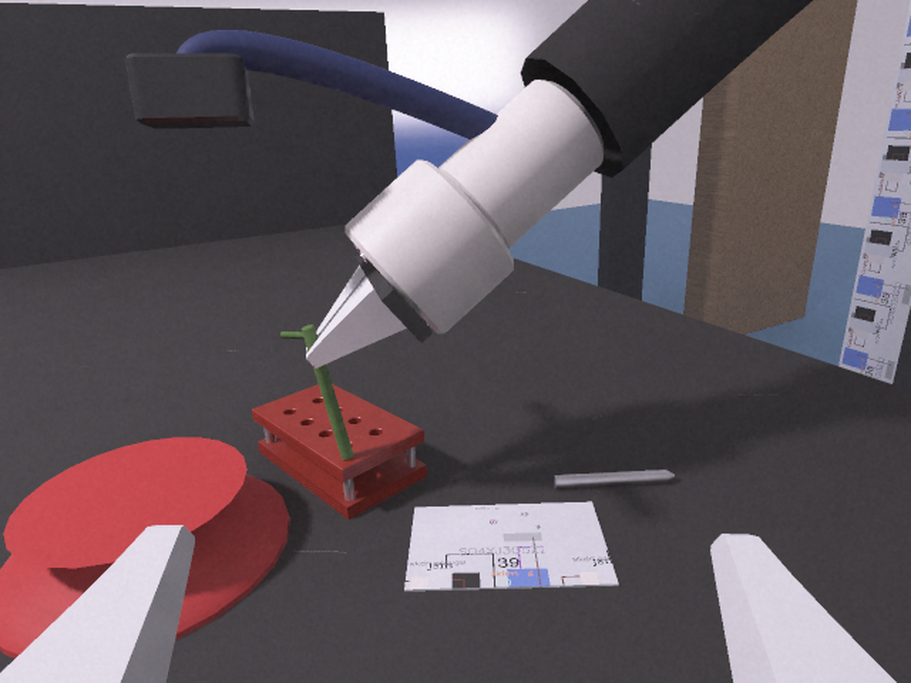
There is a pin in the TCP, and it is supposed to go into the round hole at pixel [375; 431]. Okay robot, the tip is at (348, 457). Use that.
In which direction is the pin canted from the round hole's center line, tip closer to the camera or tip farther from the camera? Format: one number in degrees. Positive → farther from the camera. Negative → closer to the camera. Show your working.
If it were straight, the pin would be seen about 59° from end-on
It's seen about 64° from end-on
Its back end leans 64 - 59 = 5° farther from the camera, so its tip points closer to the camera
So: -5

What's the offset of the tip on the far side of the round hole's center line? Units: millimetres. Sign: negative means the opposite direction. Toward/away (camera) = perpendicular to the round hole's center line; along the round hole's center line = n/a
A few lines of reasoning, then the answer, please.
Tip at (348, 457), round hole at (375, 431)
Gap along the axis ≈ 0.6 mm
Pushed straight in, it lands at (348, 458)
Its miss has a component of 22.2 px closer to the camera
Scale that way ≈ 1.02 px/mm
Offset = 22.2 / 1.02 = 21.8 mm
So: -21.8

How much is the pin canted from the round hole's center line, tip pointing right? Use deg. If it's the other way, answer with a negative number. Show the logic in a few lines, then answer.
Tip at (348, 457)
50 mm back along its center line: (318, 360)
If it were straight, that would be at (335, 360)
The difference has a component of 17.6 px left
At about 2.28 px/mm, that's 17.6 / 2.28 = 7.7 mm
Its back end leans asin(7.7 / 50) = 9° that way, so its tip points right
So: 9

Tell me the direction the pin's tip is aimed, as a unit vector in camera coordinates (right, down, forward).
[0.21, 0.93, 0.31]

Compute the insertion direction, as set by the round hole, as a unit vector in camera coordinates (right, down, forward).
[0.05, 0.93, 0.36]

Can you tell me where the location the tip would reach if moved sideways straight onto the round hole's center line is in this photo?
(375, 430)
